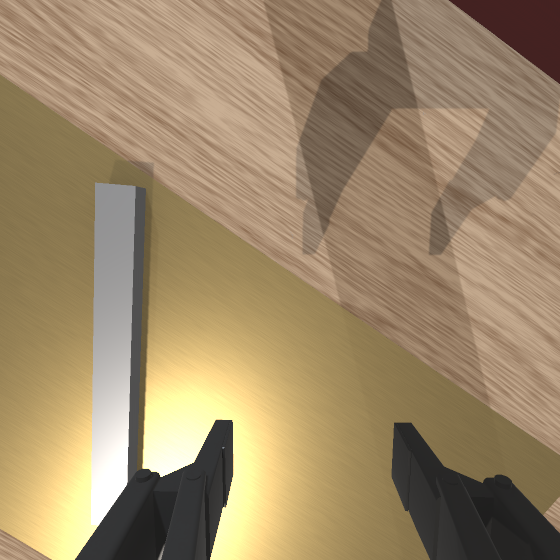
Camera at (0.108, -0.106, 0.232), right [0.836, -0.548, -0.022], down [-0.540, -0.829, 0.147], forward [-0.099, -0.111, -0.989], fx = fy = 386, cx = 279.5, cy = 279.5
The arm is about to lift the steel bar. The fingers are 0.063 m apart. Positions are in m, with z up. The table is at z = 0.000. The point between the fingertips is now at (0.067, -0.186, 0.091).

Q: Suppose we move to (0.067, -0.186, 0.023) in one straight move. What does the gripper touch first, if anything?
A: Nothing
